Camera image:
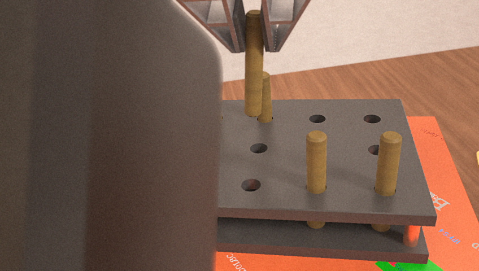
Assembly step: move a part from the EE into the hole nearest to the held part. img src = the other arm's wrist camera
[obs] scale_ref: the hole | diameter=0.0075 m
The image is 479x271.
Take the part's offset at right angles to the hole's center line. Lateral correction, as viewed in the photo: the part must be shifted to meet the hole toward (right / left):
Right

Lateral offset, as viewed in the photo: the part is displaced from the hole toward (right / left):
Left

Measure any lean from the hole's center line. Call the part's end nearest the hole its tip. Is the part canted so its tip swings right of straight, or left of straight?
Left

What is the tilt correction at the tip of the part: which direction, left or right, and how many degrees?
Right, 6°
